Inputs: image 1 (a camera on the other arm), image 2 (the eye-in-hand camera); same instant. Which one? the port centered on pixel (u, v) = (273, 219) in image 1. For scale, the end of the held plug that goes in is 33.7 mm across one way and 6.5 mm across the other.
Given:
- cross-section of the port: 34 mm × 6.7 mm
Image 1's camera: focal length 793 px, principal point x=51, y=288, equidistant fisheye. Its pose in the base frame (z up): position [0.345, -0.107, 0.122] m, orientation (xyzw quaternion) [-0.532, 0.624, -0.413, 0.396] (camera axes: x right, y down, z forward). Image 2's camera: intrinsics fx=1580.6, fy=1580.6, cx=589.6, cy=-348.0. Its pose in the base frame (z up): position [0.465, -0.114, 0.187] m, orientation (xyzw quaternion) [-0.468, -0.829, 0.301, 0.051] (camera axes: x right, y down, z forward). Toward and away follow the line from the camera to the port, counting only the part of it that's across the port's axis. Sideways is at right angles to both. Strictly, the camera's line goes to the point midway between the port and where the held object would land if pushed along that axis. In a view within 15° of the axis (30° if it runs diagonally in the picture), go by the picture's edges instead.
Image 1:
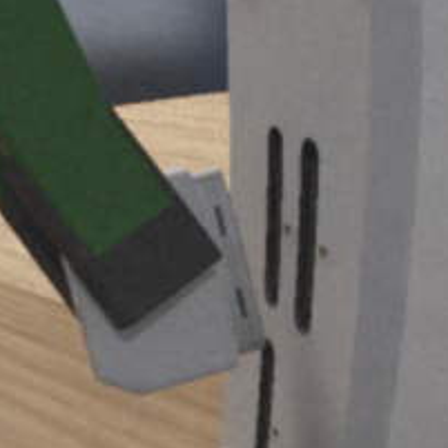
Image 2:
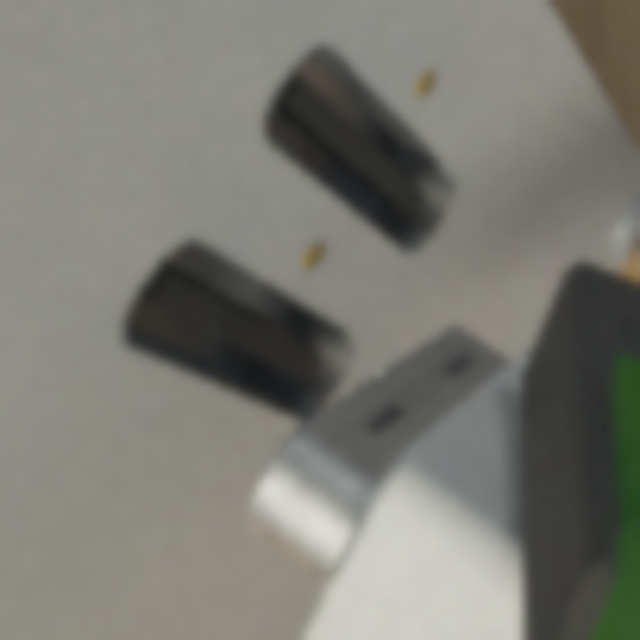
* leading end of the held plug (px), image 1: x=240, y=258
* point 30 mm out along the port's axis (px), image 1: x=111, y=234
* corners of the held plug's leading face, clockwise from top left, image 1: x=212, y=170, x=221, y=165, x=269, y=348, x=257, y=345
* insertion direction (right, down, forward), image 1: [0.99, -0.11, 0.13]
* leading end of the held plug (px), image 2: x=364, y=408
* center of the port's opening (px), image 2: x=255, y=340
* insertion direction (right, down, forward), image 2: [-0.83, -0.35, 0.44]
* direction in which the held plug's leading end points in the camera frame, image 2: [-0.85, -0.44, 0.29]
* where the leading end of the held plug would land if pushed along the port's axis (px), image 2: x=292, y=356
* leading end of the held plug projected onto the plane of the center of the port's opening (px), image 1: x=273, y=254

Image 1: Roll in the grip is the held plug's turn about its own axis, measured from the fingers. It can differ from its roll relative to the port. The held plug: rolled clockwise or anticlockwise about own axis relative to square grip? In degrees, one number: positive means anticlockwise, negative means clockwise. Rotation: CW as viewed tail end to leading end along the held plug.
-8

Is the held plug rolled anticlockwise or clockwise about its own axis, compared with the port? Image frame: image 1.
anticlockwise

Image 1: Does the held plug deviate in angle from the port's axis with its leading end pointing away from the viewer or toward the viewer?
toward

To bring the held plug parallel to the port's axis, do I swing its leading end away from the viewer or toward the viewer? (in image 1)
away

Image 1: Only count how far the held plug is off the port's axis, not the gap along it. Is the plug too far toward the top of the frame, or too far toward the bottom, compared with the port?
Too far toward the bottom

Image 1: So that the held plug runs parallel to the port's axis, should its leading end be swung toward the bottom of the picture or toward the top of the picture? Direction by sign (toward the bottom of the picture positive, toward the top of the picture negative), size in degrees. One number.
+9

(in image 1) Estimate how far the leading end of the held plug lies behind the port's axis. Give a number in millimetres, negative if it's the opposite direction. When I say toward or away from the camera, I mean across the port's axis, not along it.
+1.9
